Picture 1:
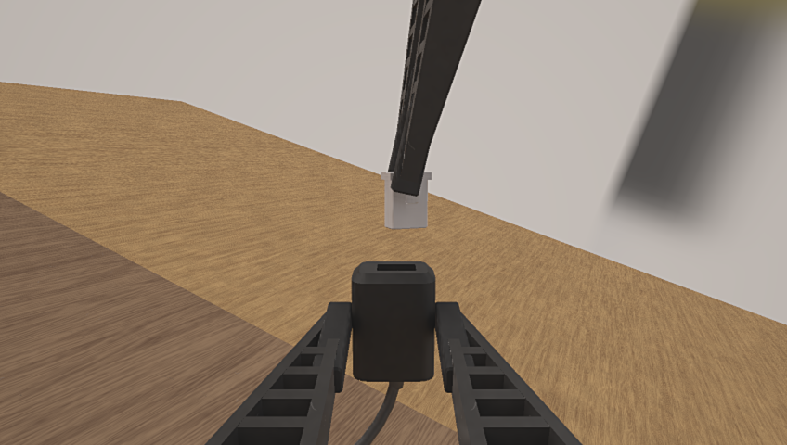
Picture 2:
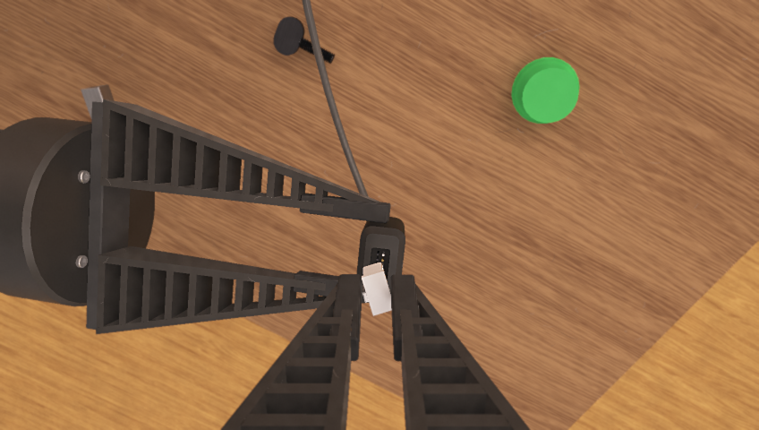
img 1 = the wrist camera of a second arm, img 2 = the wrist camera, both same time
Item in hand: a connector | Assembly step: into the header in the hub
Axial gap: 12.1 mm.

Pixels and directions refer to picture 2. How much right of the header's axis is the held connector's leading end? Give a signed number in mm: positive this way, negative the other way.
-0.6

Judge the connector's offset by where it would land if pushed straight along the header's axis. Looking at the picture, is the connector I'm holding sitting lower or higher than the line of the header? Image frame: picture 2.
lower

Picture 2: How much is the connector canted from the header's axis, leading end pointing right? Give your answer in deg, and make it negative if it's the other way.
-5

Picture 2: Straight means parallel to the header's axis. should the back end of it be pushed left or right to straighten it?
left

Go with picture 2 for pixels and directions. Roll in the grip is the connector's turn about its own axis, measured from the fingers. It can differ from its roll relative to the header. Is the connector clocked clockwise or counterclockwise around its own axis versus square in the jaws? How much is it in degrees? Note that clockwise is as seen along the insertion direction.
17° counterclockwise

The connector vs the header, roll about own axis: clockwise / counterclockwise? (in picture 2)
Counterclockwise

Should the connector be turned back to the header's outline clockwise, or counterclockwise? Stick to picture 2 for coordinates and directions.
clockwise

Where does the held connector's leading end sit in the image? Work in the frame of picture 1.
[405, 227]

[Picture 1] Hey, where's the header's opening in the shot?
[396, 267]

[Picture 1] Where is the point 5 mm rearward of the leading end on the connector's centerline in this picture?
[405, 210]

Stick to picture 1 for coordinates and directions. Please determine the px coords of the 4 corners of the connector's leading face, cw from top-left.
[383, 226], [418, 225], [428, 227], [392, 229]

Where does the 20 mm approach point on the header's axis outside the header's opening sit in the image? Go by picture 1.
[396, 199]

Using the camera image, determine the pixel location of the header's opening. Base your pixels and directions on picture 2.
[379, 263]

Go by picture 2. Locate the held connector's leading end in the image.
[376, 279]

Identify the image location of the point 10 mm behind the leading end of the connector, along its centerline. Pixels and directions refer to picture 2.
[377, 288]

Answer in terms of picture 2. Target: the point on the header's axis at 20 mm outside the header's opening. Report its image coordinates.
[377, 278]

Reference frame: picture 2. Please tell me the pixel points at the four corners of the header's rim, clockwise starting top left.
[371, 247], [390, 249], [387, 280], [368, 278]

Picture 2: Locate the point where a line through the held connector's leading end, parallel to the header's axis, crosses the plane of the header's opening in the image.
[377, 271]

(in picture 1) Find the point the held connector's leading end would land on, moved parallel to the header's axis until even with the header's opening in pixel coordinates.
[405, 267]

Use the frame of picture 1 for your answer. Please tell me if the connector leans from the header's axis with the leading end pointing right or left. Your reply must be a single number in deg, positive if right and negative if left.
0

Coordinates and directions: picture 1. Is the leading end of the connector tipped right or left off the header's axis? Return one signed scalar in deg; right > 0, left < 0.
0

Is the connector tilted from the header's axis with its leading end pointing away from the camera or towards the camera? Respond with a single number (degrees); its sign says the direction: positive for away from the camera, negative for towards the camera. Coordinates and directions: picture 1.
-5

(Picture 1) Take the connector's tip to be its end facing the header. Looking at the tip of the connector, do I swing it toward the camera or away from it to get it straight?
Away
